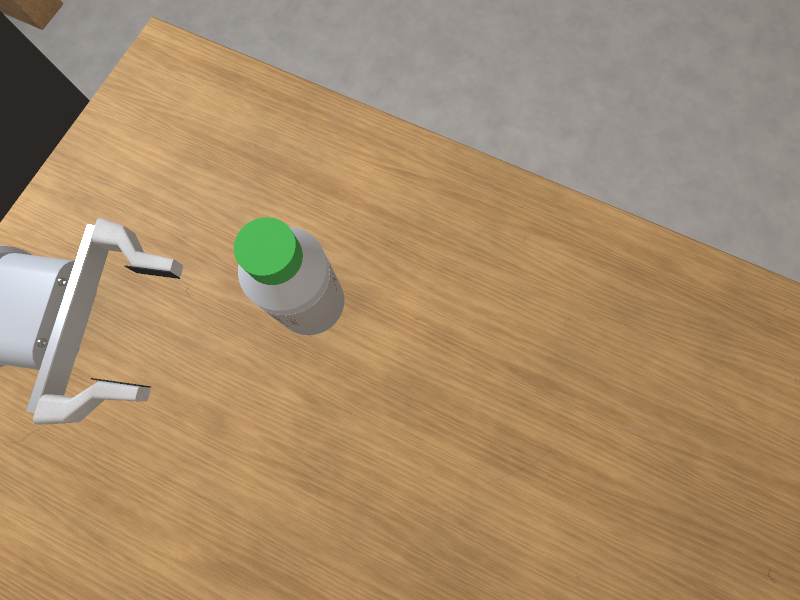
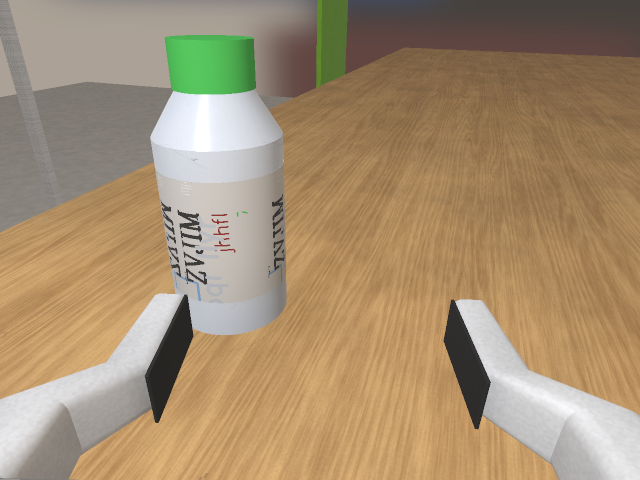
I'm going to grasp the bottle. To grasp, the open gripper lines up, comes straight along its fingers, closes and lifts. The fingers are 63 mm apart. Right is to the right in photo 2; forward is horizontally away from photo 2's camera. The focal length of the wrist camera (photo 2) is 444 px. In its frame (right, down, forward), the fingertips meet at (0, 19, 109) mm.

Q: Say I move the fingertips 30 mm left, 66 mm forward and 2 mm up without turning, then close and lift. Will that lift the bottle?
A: Yes.

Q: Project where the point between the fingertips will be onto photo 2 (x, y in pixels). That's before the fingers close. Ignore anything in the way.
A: (238, 204)

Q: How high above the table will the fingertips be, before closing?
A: 46 mm

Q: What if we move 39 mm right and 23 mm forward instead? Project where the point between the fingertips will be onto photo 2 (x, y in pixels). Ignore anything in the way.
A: (454, 271)

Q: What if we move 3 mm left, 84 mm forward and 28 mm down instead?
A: (312, 250)

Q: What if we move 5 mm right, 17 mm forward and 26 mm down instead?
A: (335, 352)

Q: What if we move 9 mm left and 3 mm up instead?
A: (283, 307)

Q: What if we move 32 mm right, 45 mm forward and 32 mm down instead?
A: (404, 314)

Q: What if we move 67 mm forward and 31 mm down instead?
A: (318, 278)

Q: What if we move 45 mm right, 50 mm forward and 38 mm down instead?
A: (433, 319)

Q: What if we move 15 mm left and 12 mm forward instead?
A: (262, 289)
